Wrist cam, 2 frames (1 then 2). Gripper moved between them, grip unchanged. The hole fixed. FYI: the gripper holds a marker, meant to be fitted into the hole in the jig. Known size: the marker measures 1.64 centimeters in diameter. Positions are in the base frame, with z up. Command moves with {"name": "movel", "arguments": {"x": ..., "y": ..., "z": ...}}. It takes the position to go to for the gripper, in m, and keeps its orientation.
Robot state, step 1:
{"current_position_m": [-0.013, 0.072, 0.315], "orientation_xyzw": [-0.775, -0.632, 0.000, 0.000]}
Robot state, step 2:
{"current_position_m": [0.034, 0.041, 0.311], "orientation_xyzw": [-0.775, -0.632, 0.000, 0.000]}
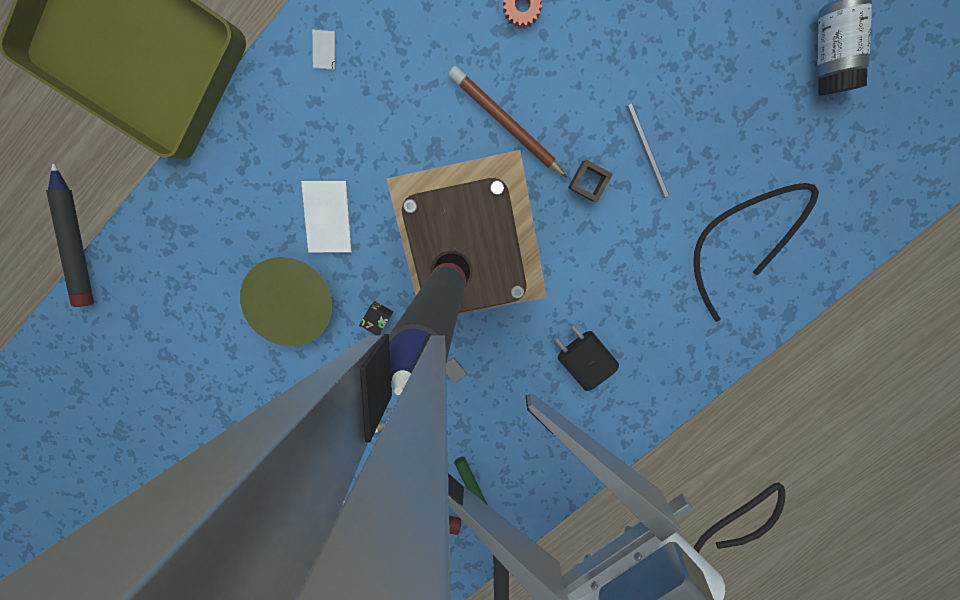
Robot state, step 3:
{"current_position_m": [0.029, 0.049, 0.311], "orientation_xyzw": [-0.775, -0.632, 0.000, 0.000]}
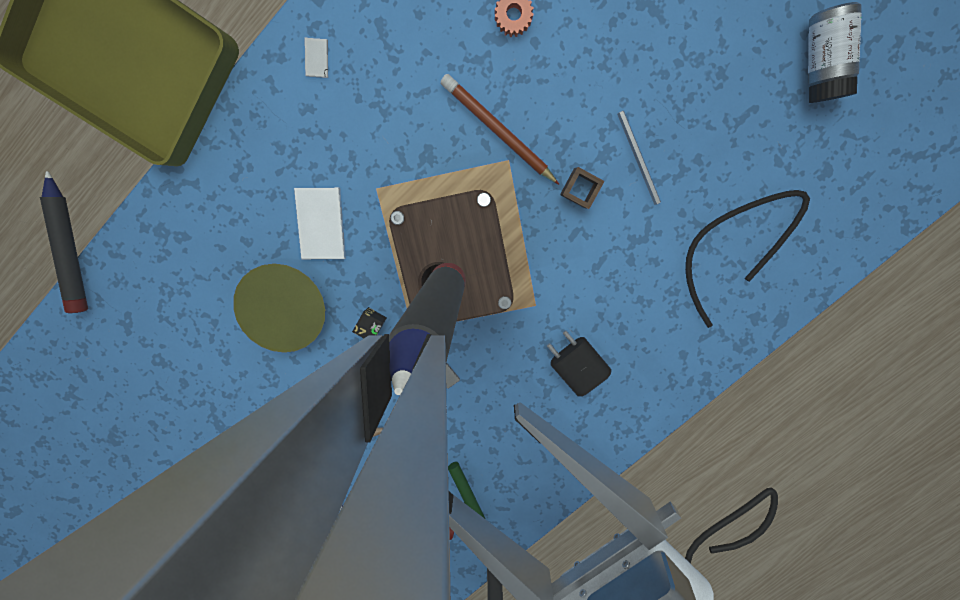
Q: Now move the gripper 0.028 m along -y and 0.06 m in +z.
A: {"name": "movel", "arguments": {"x": 0.029, "y": 0.021, "z": 0.371}}
